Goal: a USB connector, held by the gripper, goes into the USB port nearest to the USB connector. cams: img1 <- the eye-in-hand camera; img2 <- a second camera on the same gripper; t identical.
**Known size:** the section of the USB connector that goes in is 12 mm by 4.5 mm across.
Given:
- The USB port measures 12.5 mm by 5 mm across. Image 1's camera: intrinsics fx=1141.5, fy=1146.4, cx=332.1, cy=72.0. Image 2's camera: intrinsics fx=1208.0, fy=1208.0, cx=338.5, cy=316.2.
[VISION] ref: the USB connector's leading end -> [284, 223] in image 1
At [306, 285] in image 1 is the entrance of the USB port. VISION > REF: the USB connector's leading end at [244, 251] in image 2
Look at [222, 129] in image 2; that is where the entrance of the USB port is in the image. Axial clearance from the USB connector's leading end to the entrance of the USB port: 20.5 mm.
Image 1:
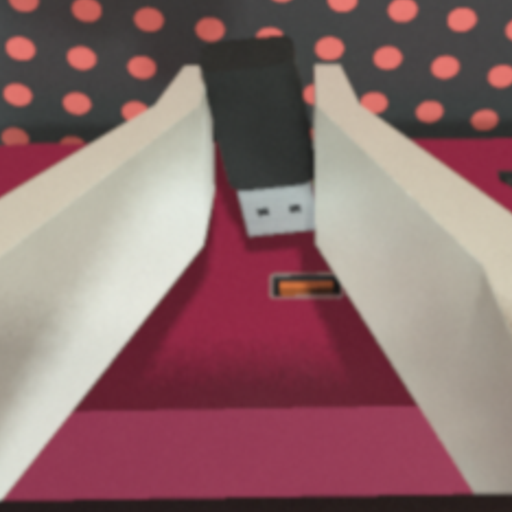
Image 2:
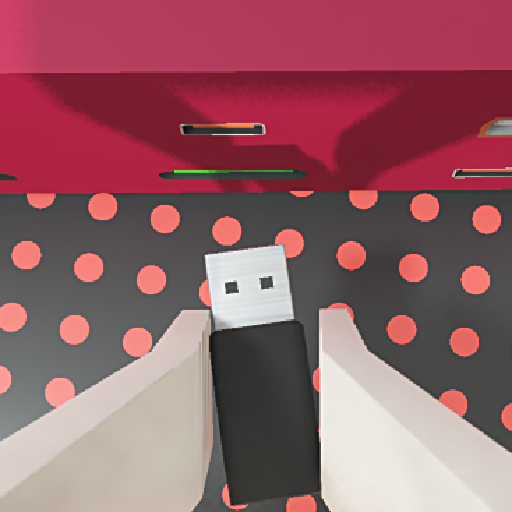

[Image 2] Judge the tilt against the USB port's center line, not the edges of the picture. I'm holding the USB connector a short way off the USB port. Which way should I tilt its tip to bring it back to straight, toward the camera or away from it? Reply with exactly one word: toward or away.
toward

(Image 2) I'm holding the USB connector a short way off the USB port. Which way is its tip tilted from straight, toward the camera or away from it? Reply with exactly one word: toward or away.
away

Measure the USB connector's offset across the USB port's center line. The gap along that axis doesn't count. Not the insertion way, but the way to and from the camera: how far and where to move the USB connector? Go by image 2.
4 mm farther from the camera

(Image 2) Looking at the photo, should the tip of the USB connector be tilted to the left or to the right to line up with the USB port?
To the right.

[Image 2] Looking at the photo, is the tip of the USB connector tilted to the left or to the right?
To the left.
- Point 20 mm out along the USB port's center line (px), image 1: [305, 206]
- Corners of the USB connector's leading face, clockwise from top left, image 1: [249, 216], [319, 209], [320, 229], [248, 237]
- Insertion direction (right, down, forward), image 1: [-0.01, 0.79, 0.62]
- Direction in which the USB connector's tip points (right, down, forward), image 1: [0.12, 0.75, 0.65]
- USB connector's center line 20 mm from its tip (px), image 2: [262, 382]
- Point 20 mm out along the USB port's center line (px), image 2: [223, 254]
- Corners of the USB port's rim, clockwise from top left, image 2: [181, 124], [262, 124], [263, 133], [184, 134]
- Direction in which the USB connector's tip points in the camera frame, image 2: [-0.15, -0.97, 0.18]
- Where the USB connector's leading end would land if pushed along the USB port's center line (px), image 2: [244, 121]
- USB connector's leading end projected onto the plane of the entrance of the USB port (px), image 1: [286, 303]
